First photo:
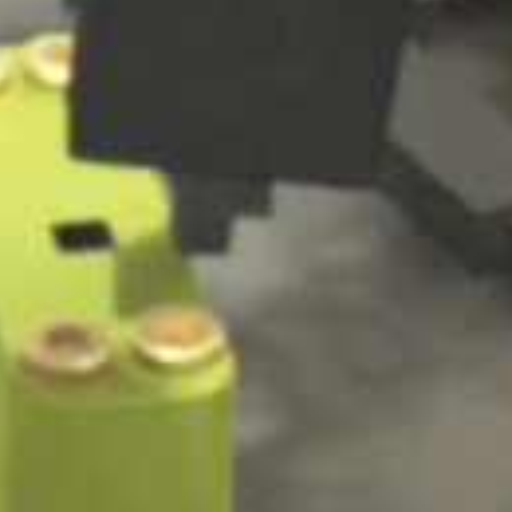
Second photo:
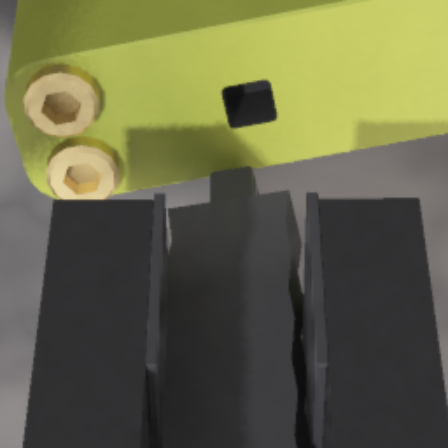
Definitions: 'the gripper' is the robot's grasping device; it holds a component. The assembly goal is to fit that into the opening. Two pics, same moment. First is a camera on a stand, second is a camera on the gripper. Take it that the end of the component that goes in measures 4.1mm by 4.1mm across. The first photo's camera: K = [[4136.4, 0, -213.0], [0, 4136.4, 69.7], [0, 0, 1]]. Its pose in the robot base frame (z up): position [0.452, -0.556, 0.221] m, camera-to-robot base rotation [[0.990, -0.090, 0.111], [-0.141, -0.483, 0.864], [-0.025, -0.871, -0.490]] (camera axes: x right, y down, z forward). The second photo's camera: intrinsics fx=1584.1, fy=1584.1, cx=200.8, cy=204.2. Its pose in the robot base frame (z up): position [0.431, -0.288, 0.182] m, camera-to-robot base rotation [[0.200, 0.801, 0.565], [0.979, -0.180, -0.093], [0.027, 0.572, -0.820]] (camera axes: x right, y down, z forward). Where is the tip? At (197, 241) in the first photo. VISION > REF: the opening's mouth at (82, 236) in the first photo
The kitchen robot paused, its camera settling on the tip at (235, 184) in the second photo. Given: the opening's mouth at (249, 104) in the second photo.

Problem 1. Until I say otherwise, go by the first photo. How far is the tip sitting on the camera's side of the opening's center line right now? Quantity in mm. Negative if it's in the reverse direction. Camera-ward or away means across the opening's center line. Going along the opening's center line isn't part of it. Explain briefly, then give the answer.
The first photo: tip at (197, 241), opening at (82, 236)
The second photo: tip at (235, 184), opening at (249, 104)
Let g be the gap along the axis, d the offset away from the first photo's camera, and s the offset to the right in the first photo
s ≈ 8.6 mm
In the first photo it looks -0.2 mm out along the axis: 0.85 g + 0.53 d - 0.01 s = -0.2
In the second photo it looks -2.1 mm across the axis (right is positive): 0.99 d - 0.13 s = -2.1
Solving: g = 0.5 mm, d = -1.0 mm
Answer: 1.0
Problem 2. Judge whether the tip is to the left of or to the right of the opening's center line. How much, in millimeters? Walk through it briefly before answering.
Tip at (197, 241), opening at (82, 236)
Gap along the axis ≈ 0.5 mm
Pushed straight in, it lands at (197, 246)
Its miss has a component of 114.8 px to the right
Scale that way ≈ 13.34 px/mm
Offset = 114.8 / 13.34 = 8.6 mm
Answer: 8.6 mm right
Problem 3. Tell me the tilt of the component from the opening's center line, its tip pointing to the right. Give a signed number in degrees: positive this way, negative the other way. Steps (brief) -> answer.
Tip at (197, 241)
10 mm back along its center line: (217, 129)
If it were straight, that would be at (200, 125)
The difference has a component of 16.2 px to the right
At about 13.63 px/mm, that's 16.2 / 13.63 = 1.2 mm
Its tail end leans asin(1.2 / 10) = 7° that way, so its tip points to the left
Answer: -7
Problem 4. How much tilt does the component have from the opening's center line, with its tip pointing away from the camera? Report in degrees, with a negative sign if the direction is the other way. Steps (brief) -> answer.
If it were straight, the component would be seen about 58° from end-on
It's seen about 57° from end-on
Its tail end leans 58 - 57 = 1° nearer to the camera, so its tip points further from the camera
Answer: 1
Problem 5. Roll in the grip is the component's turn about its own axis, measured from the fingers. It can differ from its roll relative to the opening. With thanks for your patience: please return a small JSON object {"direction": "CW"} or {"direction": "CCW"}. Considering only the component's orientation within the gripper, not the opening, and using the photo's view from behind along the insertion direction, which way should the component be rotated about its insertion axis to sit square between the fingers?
{"direction": "CW"}
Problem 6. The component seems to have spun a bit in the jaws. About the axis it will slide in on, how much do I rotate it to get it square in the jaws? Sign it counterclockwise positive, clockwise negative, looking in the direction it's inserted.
-11°
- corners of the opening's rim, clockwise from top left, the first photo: (46, 223), (106, 217), (119, 249), (58, 255)
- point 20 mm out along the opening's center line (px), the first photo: (85, 3)
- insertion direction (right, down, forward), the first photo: [0.02, 0.87, 0.49]
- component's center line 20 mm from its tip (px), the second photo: (235, 336)
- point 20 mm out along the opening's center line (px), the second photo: (262, 230)
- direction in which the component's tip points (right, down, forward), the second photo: [0.01, -0.66, 0.75]
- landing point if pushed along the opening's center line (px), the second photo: (234, 181)
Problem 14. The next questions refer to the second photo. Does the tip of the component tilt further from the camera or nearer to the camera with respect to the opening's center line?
nearer
